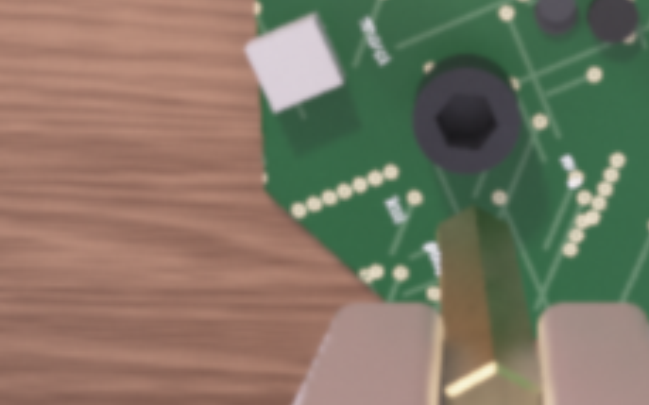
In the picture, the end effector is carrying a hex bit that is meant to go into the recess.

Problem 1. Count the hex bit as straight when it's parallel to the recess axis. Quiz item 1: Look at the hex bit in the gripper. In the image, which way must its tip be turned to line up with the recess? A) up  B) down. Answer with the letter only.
A
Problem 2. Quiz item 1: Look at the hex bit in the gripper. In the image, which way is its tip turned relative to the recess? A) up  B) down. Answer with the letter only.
B
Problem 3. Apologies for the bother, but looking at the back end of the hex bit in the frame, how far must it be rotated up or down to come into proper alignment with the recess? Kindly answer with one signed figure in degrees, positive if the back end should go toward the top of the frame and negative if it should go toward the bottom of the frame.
-2°
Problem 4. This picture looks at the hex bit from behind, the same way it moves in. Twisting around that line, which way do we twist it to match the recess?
Counterclockwise.
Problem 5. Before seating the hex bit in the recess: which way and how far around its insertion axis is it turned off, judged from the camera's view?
clockwise 23°
